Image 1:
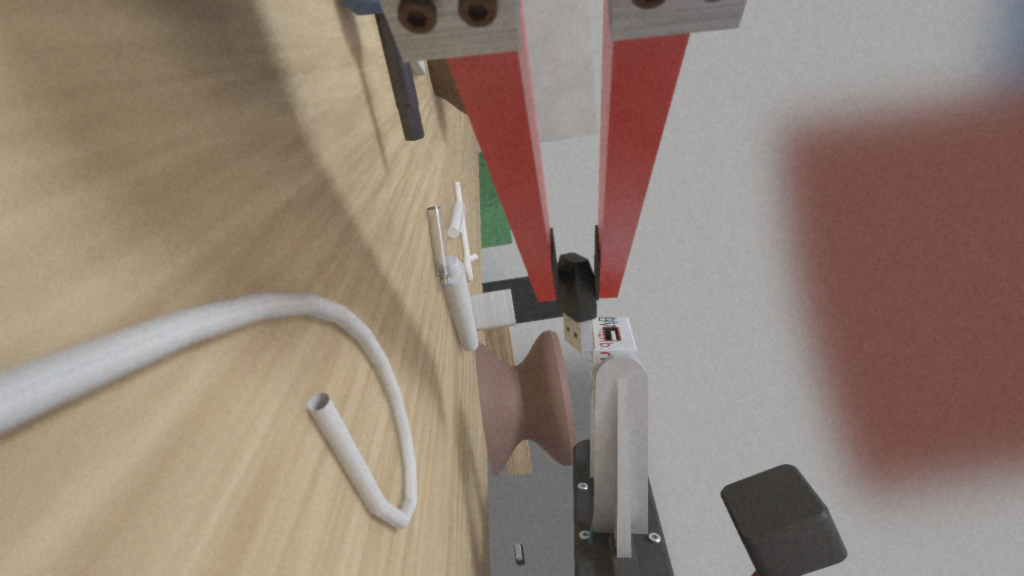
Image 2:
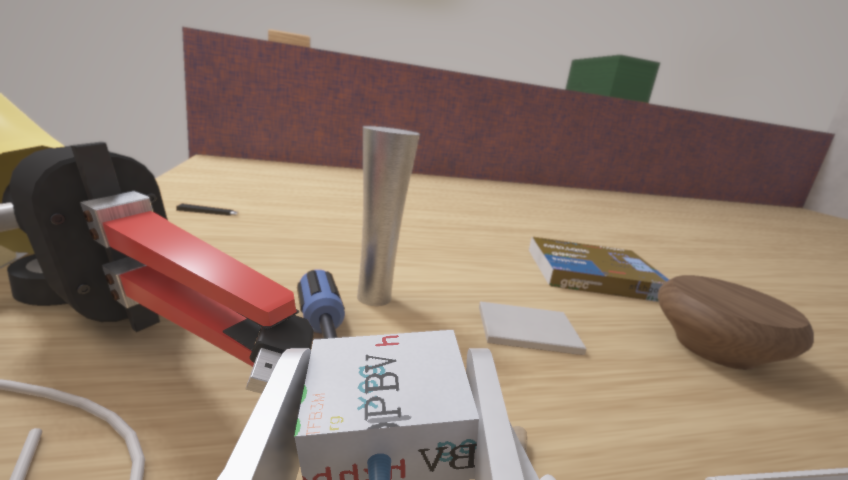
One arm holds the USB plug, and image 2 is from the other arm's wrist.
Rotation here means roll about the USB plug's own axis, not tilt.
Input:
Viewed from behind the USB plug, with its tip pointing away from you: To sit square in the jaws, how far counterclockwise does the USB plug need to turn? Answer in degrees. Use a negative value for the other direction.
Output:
-28
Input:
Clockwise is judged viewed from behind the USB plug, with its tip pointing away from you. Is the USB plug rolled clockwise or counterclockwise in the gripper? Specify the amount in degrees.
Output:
Counterclockwise, 28°
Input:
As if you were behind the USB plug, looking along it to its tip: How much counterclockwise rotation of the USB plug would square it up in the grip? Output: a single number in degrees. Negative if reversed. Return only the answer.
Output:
-28
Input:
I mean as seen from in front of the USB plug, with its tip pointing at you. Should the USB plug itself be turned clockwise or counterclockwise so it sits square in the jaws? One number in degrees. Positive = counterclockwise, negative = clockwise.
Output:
28
